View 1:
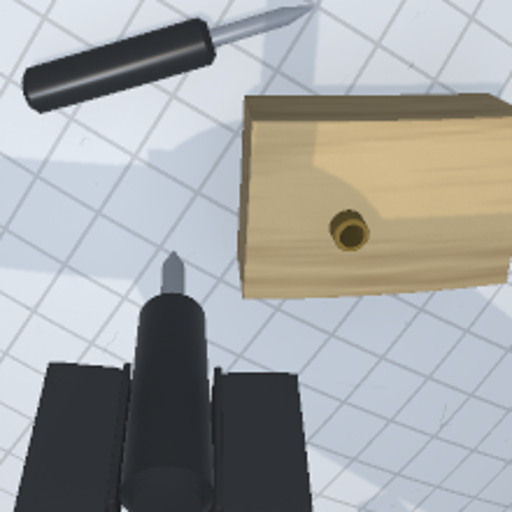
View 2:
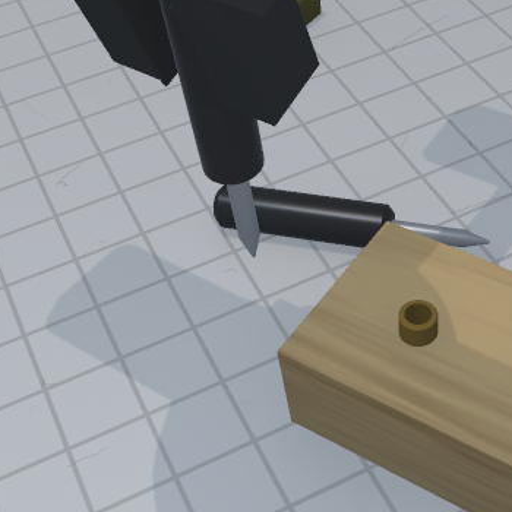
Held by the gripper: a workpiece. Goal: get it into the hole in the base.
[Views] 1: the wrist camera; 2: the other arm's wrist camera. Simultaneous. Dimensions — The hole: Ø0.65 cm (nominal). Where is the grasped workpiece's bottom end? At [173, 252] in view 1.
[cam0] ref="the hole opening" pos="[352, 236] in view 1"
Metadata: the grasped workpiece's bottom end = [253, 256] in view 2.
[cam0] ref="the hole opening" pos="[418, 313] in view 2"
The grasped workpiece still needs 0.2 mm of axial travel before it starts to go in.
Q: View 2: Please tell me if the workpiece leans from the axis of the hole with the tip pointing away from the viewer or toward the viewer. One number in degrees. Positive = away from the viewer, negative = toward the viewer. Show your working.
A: If it were straight, the workpiece would be seen about 44° from end-on
It's seen about 42° from end-on
Its tail end leans 44 - 42 = 2° toward the viewer, so its tip points away from the viewer
Answer: 2
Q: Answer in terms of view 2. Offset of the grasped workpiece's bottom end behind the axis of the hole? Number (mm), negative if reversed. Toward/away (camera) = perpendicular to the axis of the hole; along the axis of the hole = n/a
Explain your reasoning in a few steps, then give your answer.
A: View 2: tip at [253, 256], hole at [418, 313]
View 1: tip at [173, 252], hole at [352, 236]
Let g be the gap along the axis, d the offset away from view 2's camera, and s the offset to the right in view 2
s ≈ -37.7 mm
In view 2 it looks 14.9 mm out along the axis: 0.64 g + 0.76 d + 0.1 s = 14.9
In view 1 it looks -16.4 mm out along the axis: 0.47 g - 0.87 d - 0.13 s = -16.4
Solving: g = 0.1 mm, d = 24.5 mm
Answer: 24.5
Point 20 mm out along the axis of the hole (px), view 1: [370, 271]
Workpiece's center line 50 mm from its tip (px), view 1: [170, 372]
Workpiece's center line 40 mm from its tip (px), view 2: [226, 133]
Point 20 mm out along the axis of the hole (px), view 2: [417, 254]
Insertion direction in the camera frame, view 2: [0.05, 0.62, 0.78]
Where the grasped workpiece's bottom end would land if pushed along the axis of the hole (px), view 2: [254, 256]
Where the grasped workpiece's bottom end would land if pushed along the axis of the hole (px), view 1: [173, 251]
